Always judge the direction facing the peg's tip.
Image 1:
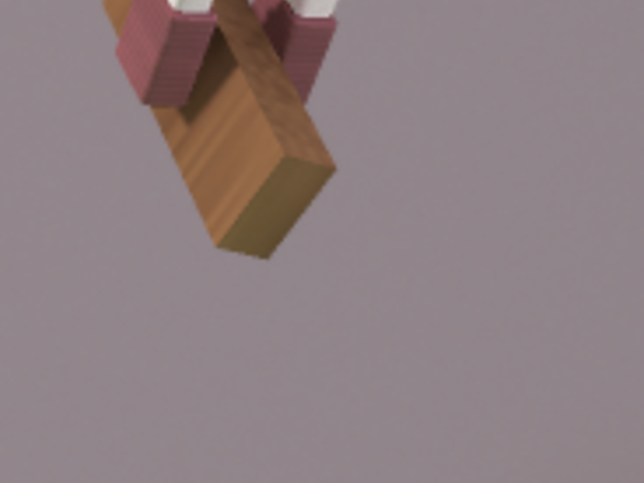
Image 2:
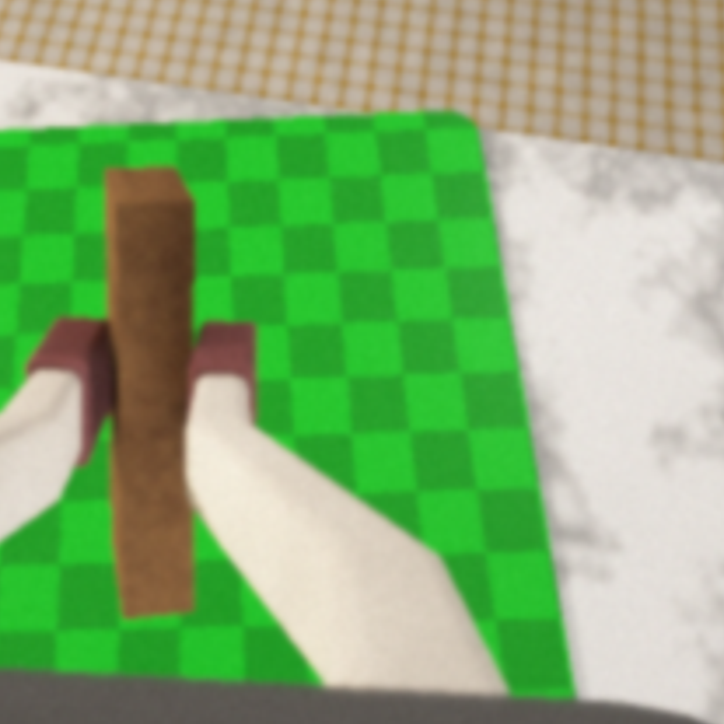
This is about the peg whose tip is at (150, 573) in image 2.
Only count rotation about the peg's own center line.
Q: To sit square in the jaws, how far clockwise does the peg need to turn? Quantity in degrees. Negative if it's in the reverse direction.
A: -14
